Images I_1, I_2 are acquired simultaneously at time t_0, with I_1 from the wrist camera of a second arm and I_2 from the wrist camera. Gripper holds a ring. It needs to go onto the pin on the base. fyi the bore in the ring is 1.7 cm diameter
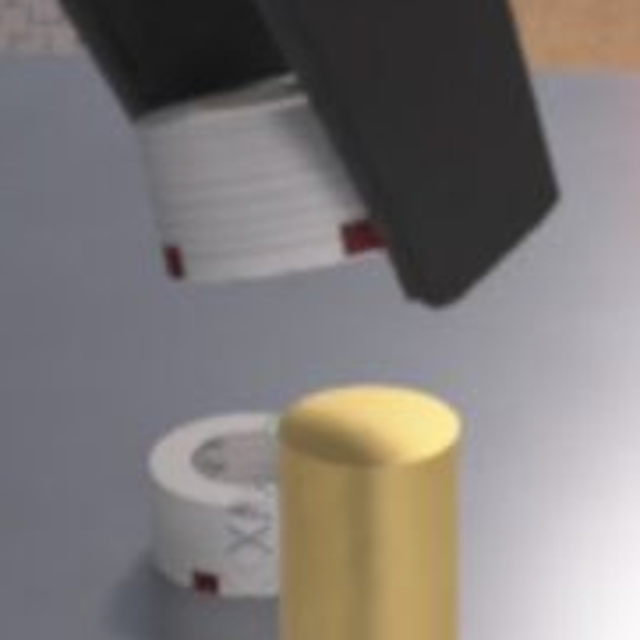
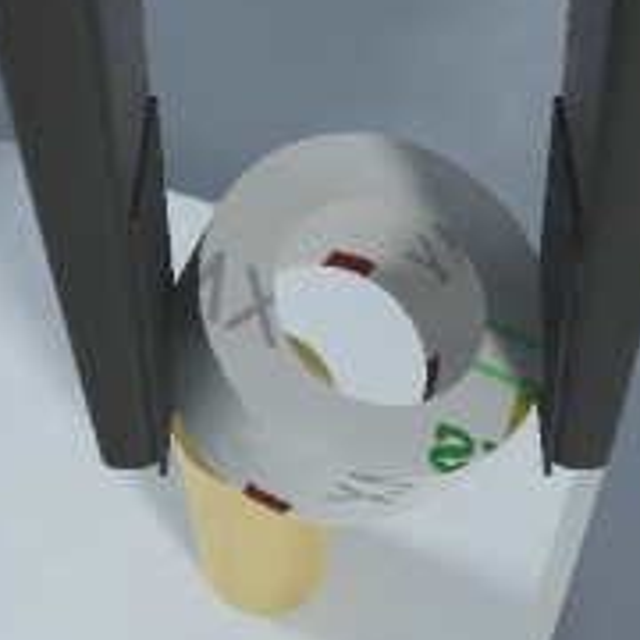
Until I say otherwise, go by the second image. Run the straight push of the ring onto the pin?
Not yet. Swing the ring's top 17° left, pivoting on its lower end. Move the ring 6.5 mm left and 1.2 mm farther from the camera. Then guide it straight on.
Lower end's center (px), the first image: (326, 238)
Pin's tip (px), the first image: (367, 425)
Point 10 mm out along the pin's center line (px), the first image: (367, 314)
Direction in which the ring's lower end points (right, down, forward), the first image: [0.20, 0.98, -0.02]
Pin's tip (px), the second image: (253, 406)
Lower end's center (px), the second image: (329, 360)
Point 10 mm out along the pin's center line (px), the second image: (250, 367)
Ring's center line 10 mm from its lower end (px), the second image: (368, 314)
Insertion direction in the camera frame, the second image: [-0.03, 0.30, 0.95]
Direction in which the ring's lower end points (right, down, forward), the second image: [-0.32, 0.30, 0.90]
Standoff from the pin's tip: 14.5 mm
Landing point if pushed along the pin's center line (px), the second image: (326, 417)
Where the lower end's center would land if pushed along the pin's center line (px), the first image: (328, 396)
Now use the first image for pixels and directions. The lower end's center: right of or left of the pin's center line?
Left
